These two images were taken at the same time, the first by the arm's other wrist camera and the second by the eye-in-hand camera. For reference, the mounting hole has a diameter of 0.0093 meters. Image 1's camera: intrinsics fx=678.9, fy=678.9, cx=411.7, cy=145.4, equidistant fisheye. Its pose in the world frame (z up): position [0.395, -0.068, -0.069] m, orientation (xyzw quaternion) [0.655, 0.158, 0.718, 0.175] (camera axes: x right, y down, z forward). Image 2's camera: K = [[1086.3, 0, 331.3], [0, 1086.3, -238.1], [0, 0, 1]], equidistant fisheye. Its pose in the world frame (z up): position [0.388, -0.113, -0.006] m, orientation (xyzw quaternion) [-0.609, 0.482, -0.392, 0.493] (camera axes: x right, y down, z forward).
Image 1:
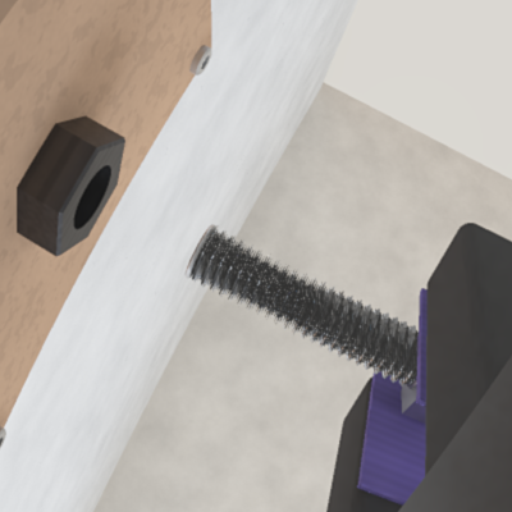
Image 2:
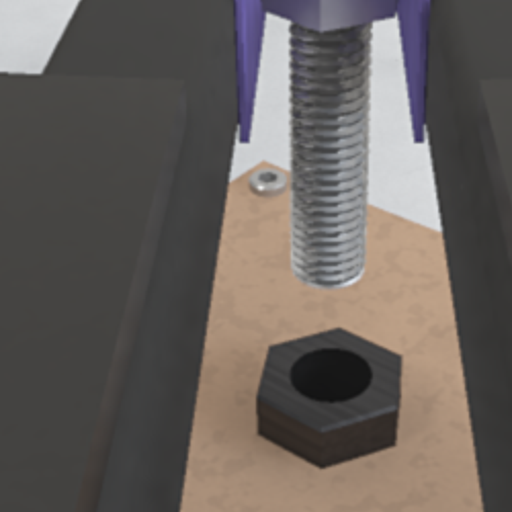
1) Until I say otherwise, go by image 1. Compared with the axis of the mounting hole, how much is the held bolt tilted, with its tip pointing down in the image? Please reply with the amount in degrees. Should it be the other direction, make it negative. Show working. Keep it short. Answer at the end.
Tip at (198, 250)
20 mm back along its center line: (339, 323)
If it were straight, that would be at (339, 321)
The difference has a component of 1.6 px down in the image
At about 7.81 px/mm, that's 1.6 / 7.81 = 0.2 mm
Its back end leans asin(0.2 / 20) = 1° that way, so its tip points up in the image
Answer: -1
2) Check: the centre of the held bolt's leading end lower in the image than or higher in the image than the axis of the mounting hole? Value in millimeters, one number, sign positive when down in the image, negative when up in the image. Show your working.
Tip at (198, 250), mounting hole at (92, 197)
Gap along the axis ≈ 15.4 mm
Pushed straight in, it lands at (95, 193)
Its miss has a component of 4.9 px up in the image
Scale that way ≈ 7.73 px/mm
Offset = 4.9 / 7.73 = 0.6 mm
Answer: -0.6
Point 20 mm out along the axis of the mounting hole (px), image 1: (228, 271)
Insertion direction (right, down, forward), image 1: [-0.89, -0.46, -0.09]
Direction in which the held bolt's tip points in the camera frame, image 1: [-0.88, -0.46, -0.09]
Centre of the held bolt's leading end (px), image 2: (328, 268)
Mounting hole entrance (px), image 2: (331, 374)
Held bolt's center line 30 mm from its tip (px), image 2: (330, 18)
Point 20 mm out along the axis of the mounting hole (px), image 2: (331, 238)
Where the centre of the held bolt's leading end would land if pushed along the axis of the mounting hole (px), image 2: (328, 370)
